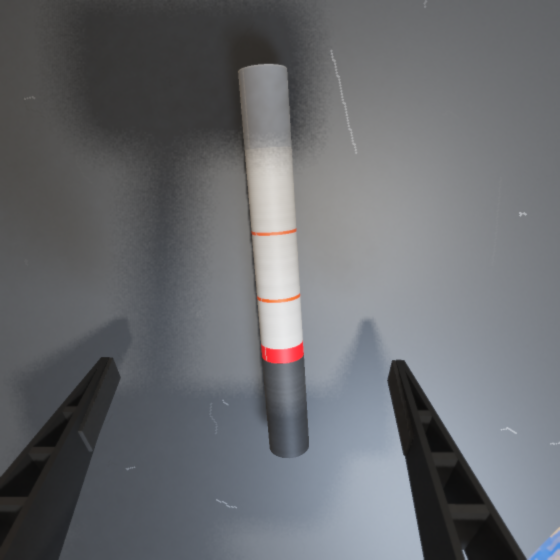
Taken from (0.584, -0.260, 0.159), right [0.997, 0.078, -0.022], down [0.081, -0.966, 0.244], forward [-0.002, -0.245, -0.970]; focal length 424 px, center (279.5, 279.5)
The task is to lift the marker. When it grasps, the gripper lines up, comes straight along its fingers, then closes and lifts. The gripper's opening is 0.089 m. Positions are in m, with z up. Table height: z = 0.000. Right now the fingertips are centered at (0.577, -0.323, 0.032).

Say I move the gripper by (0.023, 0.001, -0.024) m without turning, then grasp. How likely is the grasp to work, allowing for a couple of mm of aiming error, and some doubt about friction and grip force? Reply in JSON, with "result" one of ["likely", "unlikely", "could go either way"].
{"result": "likely"}

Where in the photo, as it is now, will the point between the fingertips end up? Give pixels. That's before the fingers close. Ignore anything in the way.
(317, 343)

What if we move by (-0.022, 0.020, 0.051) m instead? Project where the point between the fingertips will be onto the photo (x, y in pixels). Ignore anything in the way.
(126, 379)

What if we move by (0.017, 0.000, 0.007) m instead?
(305, 383)

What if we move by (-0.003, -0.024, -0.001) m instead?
(240, 431)
